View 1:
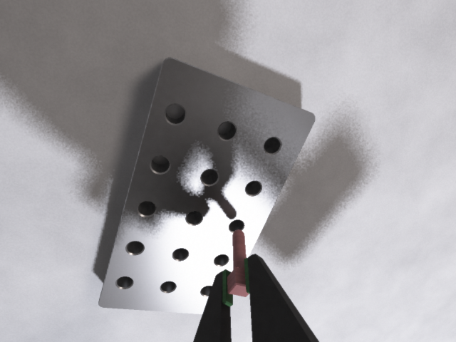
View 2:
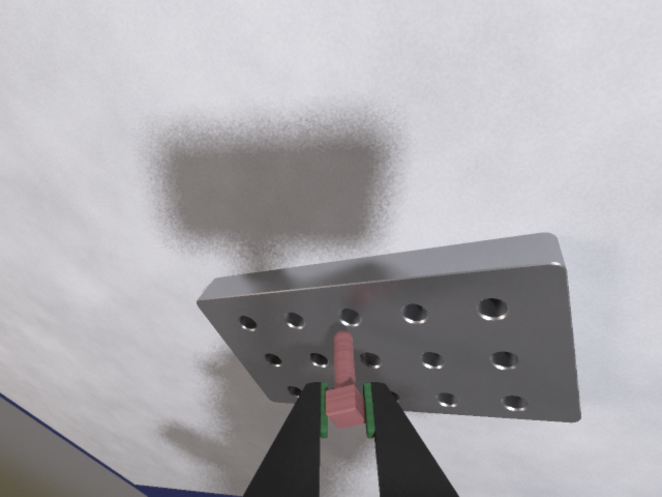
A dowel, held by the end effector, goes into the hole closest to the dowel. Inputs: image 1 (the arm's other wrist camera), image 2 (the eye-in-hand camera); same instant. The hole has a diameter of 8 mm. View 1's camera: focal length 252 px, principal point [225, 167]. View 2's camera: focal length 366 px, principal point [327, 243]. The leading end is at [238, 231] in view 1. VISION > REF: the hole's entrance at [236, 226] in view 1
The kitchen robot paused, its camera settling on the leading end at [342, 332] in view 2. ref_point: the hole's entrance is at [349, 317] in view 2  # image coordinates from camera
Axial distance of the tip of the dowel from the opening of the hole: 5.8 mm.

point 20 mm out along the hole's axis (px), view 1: [247, 252]
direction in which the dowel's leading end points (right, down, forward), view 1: [0.00, -0.60, 0.80]
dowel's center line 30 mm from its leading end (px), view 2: [346, 417]
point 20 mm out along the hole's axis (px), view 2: [333, 364]
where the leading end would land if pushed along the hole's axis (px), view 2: [347, 320]
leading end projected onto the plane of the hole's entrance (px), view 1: [235, 224]

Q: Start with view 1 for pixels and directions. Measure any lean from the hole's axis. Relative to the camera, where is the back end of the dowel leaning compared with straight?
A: Away from the camera

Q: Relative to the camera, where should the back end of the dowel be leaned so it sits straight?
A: Toward the camera

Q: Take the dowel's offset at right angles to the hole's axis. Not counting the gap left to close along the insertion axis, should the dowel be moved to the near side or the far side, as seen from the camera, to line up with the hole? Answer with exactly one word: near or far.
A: far

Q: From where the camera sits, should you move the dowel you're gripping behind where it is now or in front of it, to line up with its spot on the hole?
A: Behind

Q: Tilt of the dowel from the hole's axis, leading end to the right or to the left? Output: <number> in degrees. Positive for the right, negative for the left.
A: 15

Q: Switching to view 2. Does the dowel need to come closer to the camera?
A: Yes.
